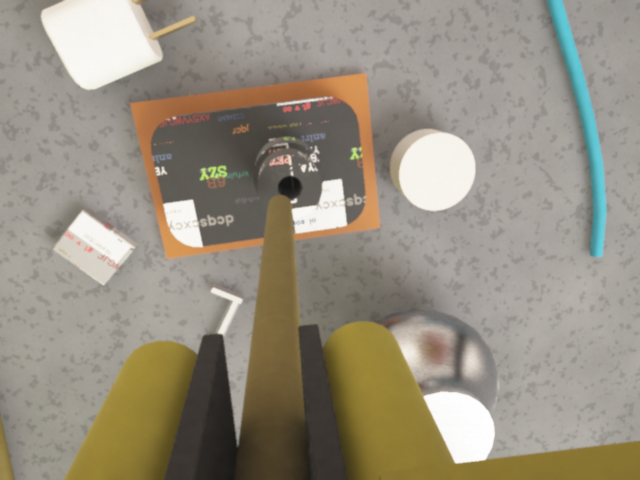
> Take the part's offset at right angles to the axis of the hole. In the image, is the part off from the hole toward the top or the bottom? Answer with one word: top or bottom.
bottom
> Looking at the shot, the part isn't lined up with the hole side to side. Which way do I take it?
Right
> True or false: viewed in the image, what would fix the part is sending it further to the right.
True
